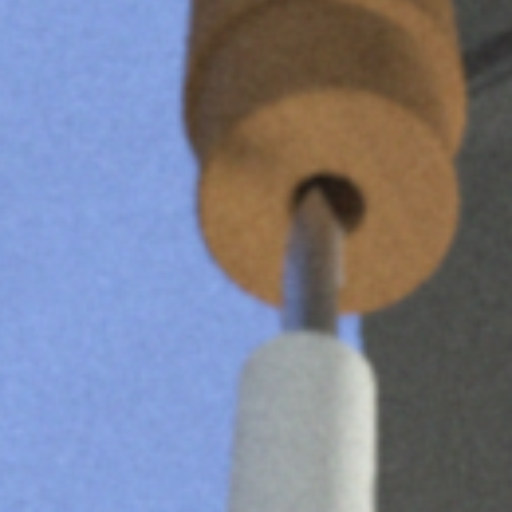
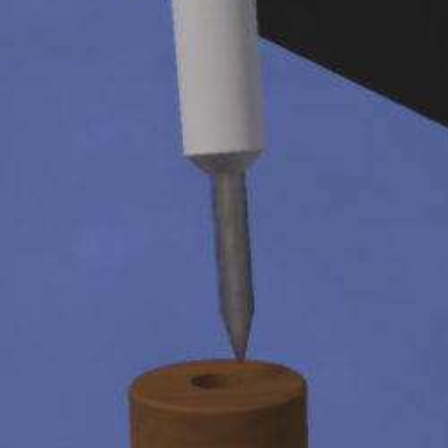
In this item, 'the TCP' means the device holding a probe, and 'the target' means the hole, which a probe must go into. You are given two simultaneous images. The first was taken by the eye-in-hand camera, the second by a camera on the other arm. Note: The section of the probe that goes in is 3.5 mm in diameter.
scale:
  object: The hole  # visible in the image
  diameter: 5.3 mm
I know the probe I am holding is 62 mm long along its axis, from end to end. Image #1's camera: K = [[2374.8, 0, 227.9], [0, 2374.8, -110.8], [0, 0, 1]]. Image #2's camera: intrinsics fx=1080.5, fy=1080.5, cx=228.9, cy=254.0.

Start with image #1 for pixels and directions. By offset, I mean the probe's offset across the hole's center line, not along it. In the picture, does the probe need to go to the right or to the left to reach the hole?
It needs to go to the right.

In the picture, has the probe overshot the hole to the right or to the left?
It has overshot to the left.

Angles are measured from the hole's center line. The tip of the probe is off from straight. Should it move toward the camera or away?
away

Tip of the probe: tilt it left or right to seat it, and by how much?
Left by 2°

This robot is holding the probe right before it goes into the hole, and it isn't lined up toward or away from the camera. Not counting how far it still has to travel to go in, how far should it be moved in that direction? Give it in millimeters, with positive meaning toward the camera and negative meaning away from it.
-2 mm

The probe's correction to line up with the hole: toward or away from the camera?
Away

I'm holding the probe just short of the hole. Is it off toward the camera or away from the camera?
It's off toward the camera.
